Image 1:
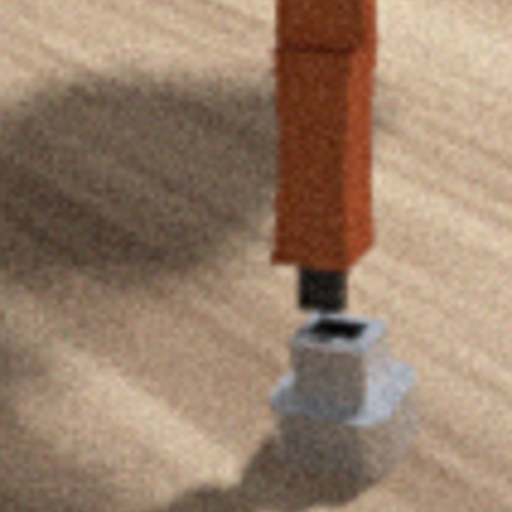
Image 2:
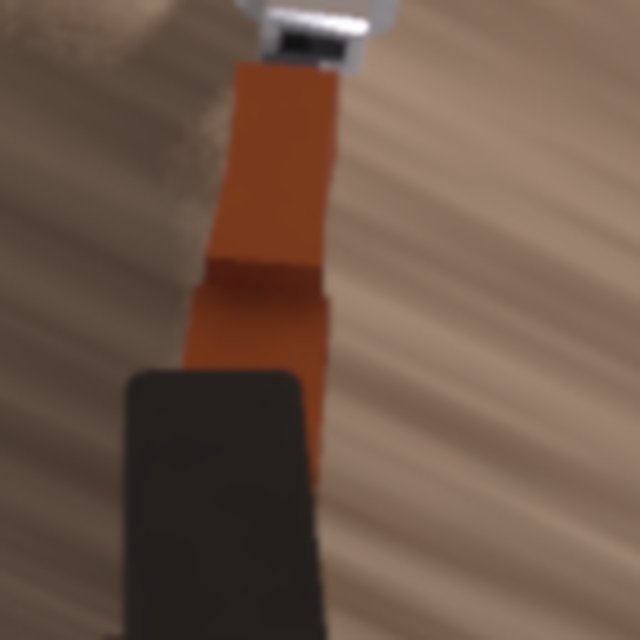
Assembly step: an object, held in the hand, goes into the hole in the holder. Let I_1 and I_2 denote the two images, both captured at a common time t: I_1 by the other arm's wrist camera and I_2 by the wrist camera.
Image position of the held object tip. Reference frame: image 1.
(323, 308)
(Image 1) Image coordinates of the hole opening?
(338, 328)
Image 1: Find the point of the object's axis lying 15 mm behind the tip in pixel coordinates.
(325, 138)
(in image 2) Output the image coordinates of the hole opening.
(312, 46)
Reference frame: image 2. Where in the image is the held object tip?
(291, 64)
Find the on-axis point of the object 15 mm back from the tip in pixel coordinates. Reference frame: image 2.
(273, 213)
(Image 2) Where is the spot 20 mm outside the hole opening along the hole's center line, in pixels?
(283, 300)
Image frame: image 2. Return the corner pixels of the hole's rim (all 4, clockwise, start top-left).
(282, 29), (346, 40), (341, 63), (278, 53)
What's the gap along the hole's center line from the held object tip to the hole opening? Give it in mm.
1.8 mm
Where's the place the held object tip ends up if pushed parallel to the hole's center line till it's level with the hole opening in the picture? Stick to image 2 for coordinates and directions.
(294, 44)
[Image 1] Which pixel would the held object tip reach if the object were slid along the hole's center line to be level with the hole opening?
(324, 326)
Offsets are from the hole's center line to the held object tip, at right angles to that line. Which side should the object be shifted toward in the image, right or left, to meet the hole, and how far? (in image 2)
Right, 1.2 mm
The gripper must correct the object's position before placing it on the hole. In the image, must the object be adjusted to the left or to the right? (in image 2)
To the right
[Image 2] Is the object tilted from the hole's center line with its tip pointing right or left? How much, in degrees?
0.1° left
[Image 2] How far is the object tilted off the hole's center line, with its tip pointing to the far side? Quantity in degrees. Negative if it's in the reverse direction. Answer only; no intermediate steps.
11.8
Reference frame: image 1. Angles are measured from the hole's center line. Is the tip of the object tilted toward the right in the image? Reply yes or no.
no
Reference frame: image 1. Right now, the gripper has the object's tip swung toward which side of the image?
Left
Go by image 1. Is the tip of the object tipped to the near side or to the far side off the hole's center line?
Near side
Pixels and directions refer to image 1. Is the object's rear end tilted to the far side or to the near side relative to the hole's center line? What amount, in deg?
10.4° to the far side
